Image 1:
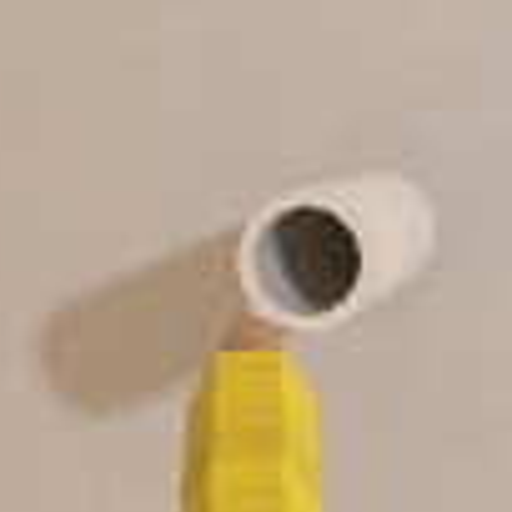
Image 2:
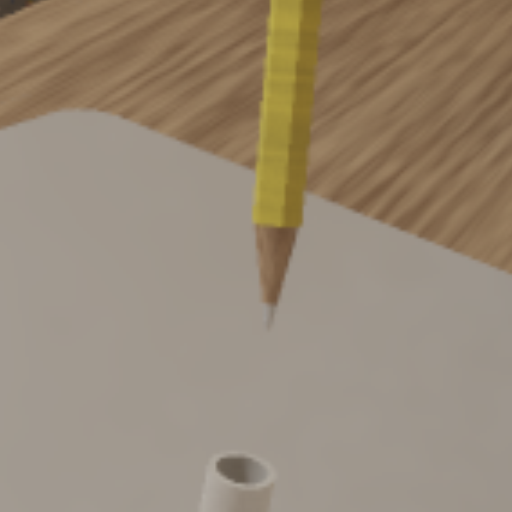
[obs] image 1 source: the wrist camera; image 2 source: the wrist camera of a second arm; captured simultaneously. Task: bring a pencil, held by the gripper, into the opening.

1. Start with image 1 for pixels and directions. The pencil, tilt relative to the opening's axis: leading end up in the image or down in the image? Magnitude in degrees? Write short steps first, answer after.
Leading end at (251, 308)
30 mm back along its center line: (250, 484)
If it were straight, that would be at (152, 356)
The difference has a component of 129.1 px down in the image
At about 16.45 px/mm, that's 129.1 / 16.45 = 7.8 mm
Its back end leans asin(7.8 / 30) = 15° that way, so its leading end points up in the image
Answer: up, 15°
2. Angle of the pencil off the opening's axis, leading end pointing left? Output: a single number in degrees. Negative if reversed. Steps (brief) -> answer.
Leading end at (251, 308)
30 mm back along its center line: (250, 484)
If it were straight, that would be at (152, 356)
The difference has a component of 92.4 px right
At about 16.22 px/mm, that's 92.4 / 16.22 = 5.7 mm
Its back end leans asin(5.7 / 30) = 11° that way, so its leading end points left
Answer: 11
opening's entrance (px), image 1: (307, 261)
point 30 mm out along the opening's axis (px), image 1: (230, 295)
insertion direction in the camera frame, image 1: [0.20, -0.18, 0.96]
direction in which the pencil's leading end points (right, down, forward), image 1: [0.00, -0.43, 0.90]
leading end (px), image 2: (267, 329)
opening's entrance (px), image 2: (242, 469)
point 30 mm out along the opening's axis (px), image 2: (272, 314)
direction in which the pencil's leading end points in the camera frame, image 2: [-0.06, 0.98, 0.16]
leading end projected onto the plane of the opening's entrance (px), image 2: (240, 465)
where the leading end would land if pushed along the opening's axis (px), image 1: (316, 276)
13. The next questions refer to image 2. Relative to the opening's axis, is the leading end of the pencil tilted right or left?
right
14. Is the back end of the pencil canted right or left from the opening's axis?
left
